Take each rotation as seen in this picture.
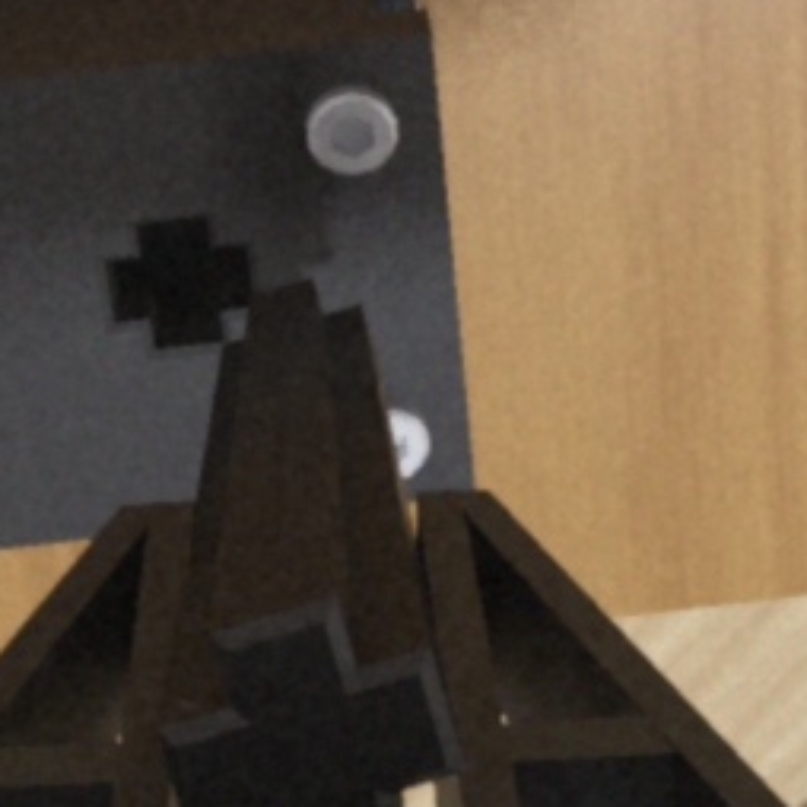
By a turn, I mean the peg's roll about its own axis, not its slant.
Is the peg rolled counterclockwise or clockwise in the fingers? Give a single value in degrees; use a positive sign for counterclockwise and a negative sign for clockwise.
14
